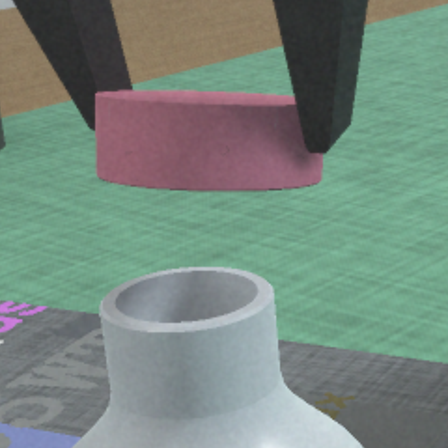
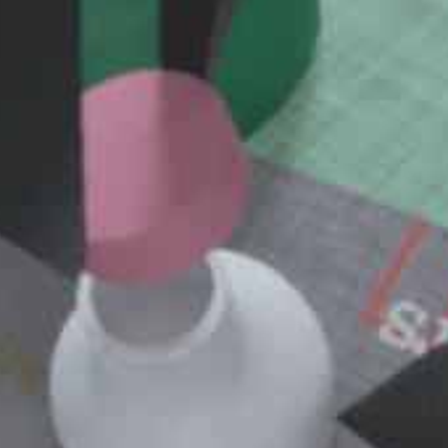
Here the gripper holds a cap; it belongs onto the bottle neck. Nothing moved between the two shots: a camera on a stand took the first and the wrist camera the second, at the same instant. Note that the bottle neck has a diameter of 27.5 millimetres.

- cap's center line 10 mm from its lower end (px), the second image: (129, 159)
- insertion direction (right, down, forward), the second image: [0.23, 0.55, 0.80]
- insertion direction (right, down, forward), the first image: [0.01, 0.92, 0.39]
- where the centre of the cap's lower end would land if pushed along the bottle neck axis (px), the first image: (223, 301)
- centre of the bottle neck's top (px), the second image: (151, 288)
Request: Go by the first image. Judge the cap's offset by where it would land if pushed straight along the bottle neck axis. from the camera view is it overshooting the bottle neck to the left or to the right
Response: to the right
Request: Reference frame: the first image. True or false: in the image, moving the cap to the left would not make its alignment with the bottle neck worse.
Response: True
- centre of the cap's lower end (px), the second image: (151, 197)
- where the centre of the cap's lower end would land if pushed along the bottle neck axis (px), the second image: (173, 259)
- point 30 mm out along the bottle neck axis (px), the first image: (167, 111)
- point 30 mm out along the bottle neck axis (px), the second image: (113, 196)
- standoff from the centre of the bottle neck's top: 20 mm
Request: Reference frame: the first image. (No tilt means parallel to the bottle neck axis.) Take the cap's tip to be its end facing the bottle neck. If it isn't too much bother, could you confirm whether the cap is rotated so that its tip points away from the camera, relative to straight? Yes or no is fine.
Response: No
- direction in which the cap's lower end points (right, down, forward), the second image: [0.38, 0.60, 0.70]
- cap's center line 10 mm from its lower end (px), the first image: (211, 111)
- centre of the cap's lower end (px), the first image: (211, 177)
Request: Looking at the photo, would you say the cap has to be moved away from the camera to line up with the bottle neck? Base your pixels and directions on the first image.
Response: Yes
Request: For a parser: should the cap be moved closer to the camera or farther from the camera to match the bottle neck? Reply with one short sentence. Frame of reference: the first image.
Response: It should be moved farther from the camera.
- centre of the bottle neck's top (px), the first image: (187, 295)
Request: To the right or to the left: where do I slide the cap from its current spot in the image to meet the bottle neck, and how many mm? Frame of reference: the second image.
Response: To the left, 6 mm
